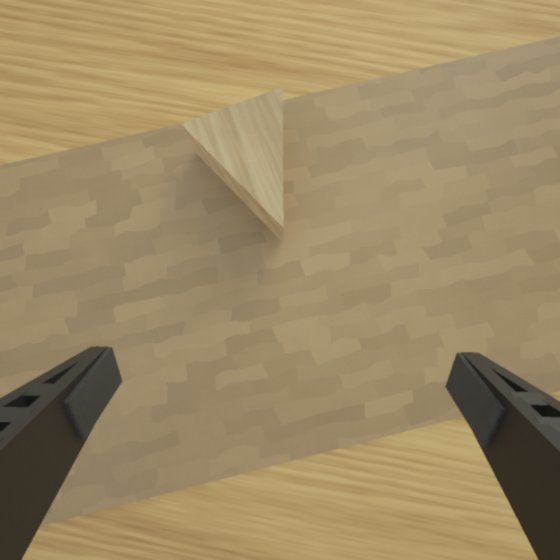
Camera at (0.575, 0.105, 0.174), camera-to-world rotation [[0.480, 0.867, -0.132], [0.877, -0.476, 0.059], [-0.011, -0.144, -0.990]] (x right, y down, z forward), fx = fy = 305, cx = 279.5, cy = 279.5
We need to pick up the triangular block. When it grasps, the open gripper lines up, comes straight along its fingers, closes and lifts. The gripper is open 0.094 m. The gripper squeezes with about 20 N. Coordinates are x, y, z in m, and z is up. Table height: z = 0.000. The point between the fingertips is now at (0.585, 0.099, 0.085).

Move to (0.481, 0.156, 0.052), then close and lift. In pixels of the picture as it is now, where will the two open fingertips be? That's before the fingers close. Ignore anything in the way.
(178, 82) and (389, 83)

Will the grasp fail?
Yes.

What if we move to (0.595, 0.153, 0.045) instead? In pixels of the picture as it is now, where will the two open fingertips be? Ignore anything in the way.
(294, 310) and (520, 313)

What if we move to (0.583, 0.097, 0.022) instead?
(181, 345) and (374, 348)

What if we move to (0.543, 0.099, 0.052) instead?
(118, 260) and (348, 262)
